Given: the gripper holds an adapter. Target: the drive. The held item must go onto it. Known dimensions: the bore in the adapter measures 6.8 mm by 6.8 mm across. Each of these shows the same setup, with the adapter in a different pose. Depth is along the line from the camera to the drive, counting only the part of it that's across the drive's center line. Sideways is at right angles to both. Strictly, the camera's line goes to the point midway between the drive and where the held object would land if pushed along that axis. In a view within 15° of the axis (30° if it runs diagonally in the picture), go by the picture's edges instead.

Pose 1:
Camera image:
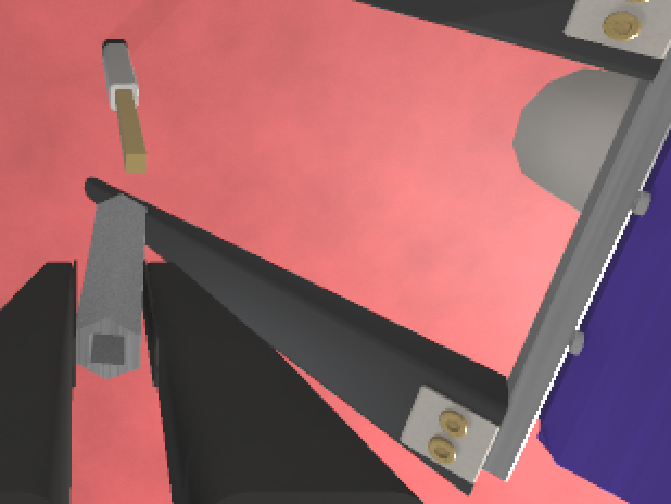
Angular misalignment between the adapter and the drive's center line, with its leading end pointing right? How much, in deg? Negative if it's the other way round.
+7.3

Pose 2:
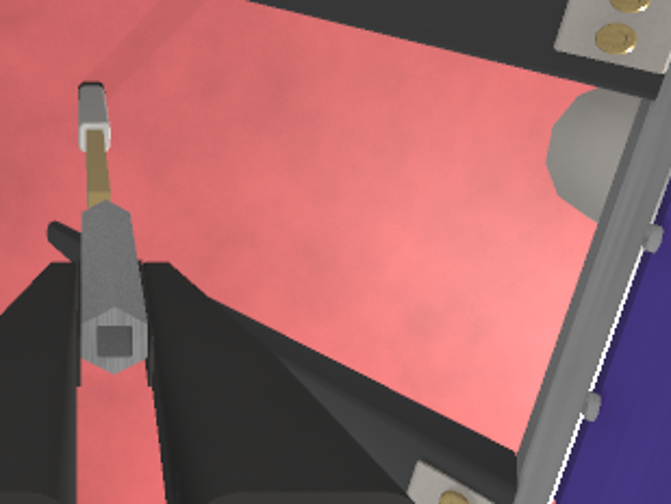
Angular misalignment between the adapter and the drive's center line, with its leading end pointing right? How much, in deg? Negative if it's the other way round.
+0.4
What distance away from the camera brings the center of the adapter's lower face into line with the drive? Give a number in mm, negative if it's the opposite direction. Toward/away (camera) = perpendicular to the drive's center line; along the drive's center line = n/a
-1.2

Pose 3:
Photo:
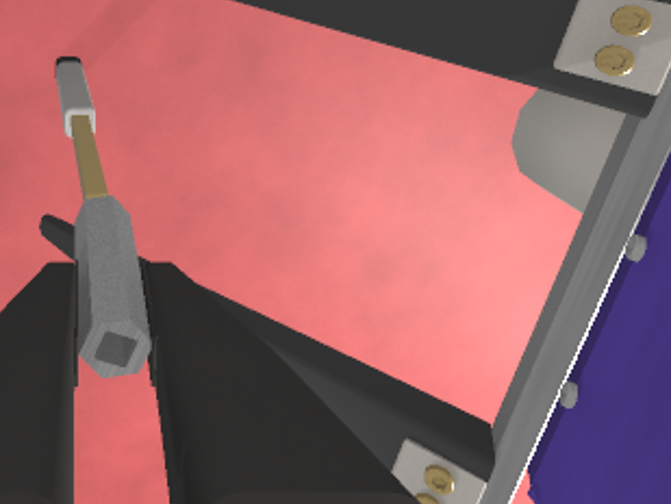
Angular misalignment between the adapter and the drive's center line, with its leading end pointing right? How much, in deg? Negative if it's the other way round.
+3.5
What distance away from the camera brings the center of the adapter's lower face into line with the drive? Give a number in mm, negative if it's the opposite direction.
+2.7

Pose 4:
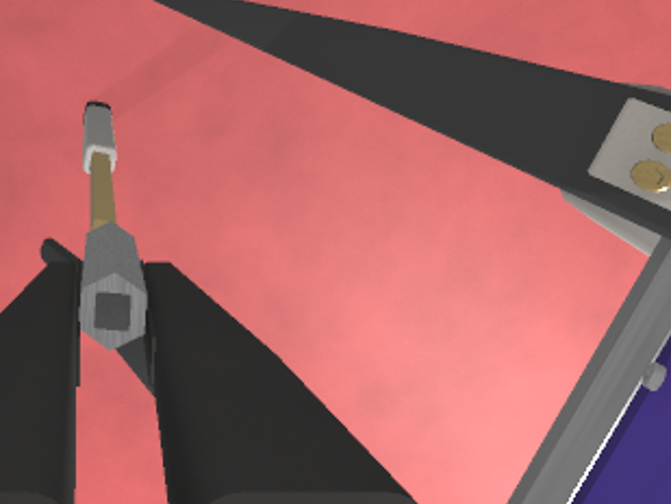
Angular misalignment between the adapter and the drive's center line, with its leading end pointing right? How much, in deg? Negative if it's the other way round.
+0.4
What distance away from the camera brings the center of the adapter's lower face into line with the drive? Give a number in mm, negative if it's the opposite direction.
+0.3

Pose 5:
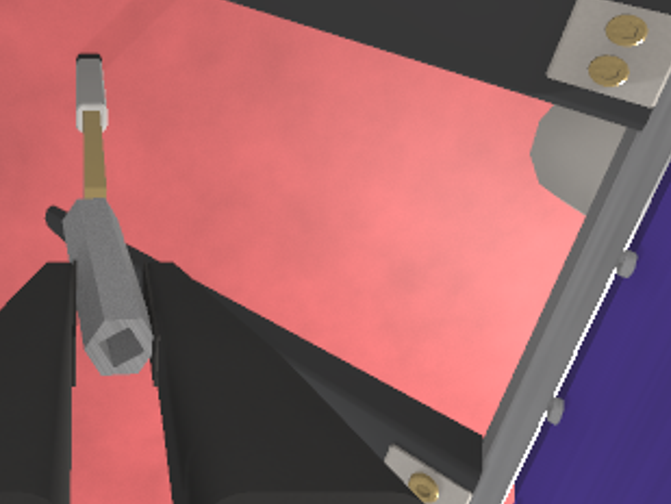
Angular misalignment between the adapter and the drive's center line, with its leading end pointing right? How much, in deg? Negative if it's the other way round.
-6.7
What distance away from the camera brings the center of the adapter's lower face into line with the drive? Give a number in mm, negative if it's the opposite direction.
+3.2

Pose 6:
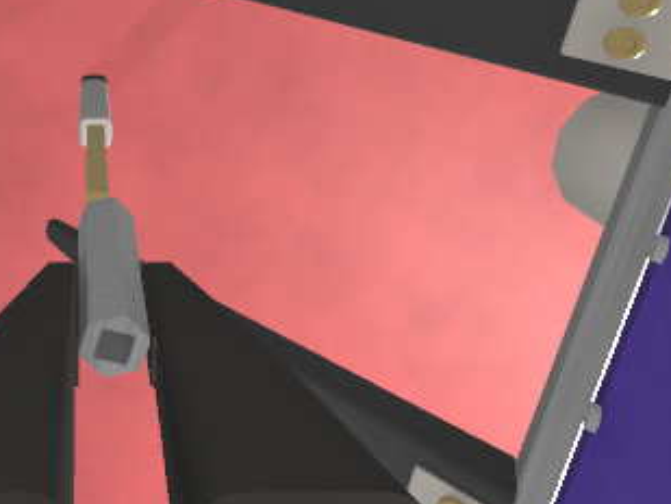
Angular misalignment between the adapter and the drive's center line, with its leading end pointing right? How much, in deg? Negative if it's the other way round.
-0.6
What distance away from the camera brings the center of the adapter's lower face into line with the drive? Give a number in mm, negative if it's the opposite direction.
-0.1

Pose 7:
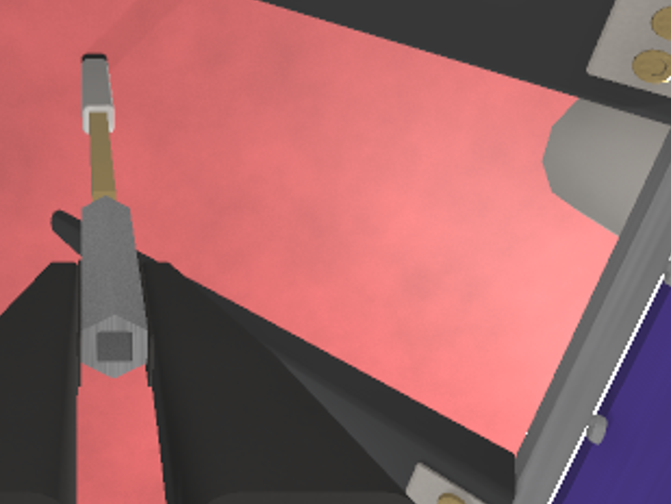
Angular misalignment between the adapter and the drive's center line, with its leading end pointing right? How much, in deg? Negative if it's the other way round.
0.0
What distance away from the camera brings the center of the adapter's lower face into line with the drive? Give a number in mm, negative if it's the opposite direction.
0.0

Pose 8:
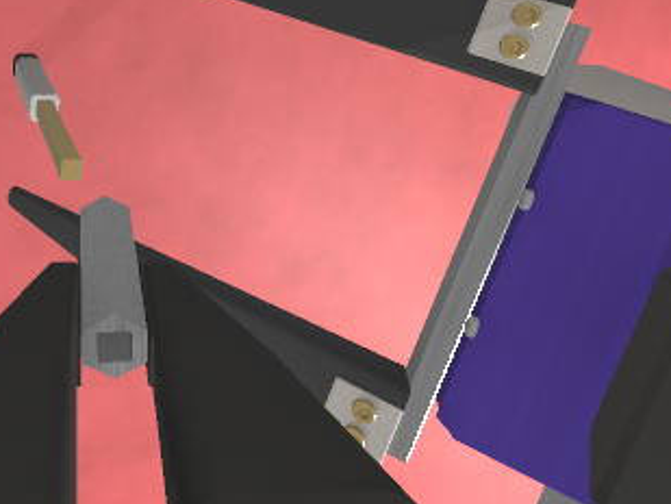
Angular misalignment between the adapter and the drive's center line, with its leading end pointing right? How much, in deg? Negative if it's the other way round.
+11.3
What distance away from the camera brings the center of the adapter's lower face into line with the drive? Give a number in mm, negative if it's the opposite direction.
-2.6
